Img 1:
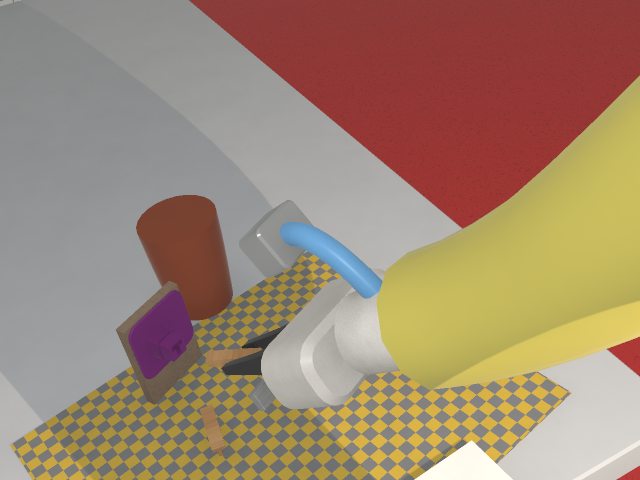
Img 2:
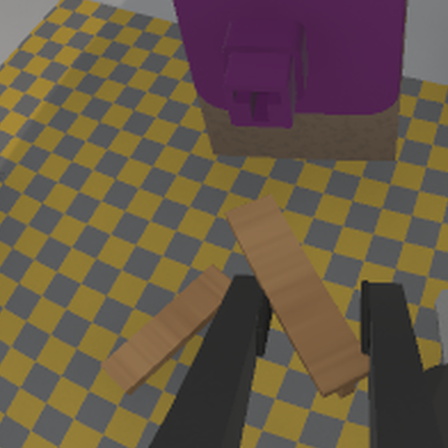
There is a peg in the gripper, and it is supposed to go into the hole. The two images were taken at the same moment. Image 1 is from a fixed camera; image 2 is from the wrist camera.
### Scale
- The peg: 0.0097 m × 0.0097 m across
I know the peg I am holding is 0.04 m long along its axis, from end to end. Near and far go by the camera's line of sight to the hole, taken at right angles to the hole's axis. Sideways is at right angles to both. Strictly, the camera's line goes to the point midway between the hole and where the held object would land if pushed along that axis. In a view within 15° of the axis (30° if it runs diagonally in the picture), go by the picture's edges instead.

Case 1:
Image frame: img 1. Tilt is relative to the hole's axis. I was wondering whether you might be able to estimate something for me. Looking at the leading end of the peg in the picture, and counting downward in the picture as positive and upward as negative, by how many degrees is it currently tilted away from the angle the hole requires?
+26.3°

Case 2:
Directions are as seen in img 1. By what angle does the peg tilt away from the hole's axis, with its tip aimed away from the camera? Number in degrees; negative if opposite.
-17.2

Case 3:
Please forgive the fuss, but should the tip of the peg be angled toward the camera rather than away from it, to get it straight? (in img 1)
No

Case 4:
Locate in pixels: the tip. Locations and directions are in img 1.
(207, 360)

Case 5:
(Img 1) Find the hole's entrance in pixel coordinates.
(177, 348)

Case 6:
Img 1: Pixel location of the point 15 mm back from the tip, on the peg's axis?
(228, 359)

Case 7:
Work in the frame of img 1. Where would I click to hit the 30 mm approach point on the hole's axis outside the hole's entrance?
(209, 362)

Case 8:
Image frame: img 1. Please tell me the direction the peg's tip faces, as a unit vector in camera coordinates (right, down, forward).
[-0.99, 0.08, 0.13]

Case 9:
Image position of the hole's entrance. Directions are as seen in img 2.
(258, 107)

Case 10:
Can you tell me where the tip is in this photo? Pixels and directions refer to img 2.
(250, 215)

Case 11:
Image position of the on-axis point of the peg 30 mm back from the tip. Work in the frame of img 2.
(321, 342)

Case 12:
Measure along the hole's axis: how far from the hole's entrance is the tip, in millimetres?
27 mm

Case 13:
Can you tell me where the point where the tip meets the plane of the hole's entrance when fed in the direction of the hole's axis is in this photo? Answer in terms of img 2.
(266, 110)

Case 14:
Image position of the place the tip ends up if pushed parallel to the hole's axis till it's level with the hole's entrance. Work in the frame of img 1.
(179, 348)
